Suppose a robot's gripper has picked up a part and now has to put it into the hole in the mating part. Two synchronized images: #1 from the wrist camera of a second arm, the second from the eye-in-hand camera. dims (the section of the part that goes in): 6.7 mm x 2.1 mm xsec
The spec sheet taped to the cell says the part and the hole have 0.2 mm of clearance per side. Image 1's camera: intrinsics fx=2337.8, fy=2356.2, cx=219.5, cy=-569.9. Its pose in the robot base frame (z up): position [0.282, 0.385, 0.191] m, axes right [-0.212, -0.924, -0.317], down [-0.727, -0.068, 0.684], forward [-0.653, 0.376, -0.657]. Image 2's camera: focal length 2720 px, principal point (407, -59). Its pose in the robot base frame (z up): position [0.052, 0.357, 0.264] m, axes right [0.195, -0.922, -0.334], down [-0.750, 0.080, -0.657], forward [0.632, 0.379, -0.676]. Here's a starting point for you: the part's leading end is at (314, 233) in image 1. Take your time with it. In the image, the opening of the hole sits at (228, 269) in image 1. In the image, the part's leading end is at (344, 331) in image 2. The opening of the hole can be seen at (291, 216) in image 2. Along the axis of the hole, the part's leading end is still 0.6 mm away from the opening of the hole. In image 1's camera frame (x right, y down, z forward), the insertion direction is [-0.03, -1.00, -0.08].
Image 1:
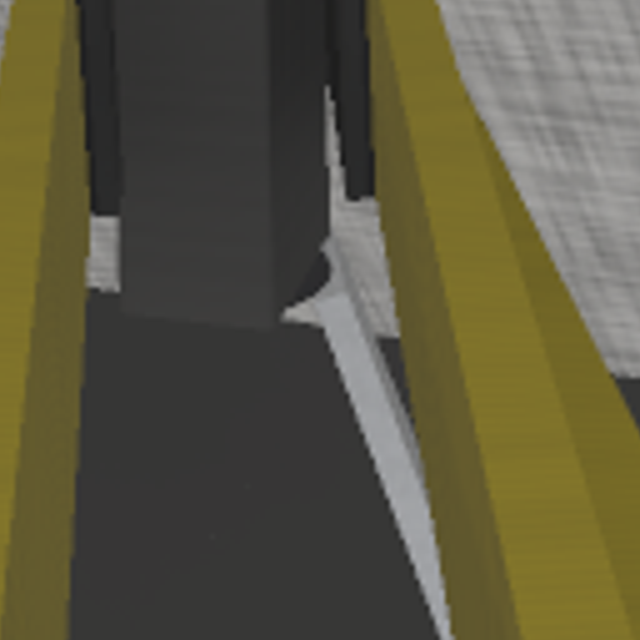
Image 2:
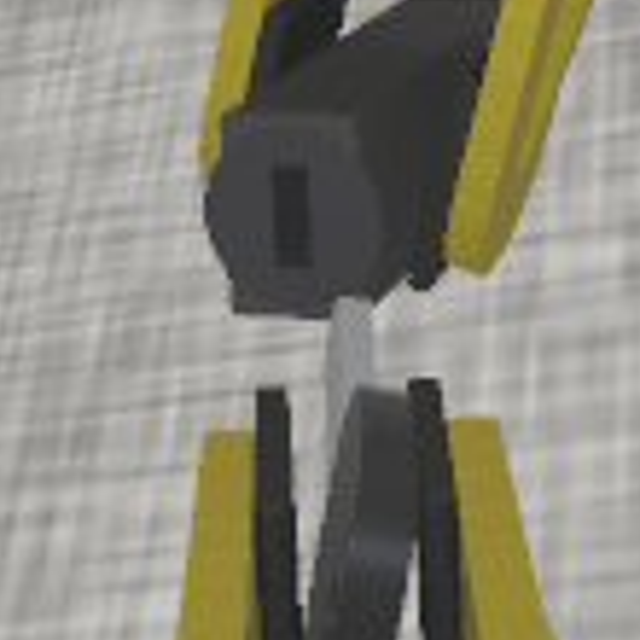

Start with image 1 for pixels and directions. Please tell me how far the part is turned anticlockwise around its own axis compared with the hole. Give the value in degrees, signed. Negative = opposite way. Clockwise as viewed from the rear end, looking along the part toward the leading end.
-14
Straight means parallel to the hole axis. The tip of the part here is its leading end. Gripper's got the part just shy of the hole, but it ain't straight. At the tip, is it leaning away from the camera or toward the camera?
Away
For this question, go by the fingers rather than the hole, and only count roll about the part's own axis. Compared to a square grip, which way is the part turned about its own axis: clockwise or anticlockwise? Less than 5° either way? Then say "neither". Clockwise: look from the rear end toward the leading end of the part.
Clockwise
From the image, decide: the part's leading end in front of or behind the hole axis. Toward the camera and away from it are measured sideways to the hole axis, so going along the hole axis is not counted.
Behind
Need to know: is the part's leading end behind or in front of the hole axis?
Behind
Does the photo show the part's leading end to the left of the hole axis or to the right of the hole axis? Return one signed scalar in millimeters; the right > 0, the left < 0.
5.4
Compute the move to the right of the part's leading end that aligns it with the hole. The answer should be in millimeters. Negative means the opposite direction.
-5.4
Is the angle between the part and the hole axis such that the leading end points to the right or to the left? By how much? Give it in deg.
Left, 19°
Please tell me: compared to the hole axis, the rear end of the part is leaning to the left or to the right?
Right
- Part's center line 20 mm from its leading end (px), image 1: (426, 528)
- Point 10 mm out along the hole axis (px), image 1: (232, 427)
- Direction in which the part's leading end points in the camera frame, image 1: [-0.36, -0.93, 0.00]
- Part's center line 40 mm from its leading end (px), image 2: (357, 581)
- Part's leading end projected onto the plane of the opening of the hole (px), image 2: (347, 328)
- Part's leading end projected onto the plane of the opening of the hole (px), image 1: (314, 224)
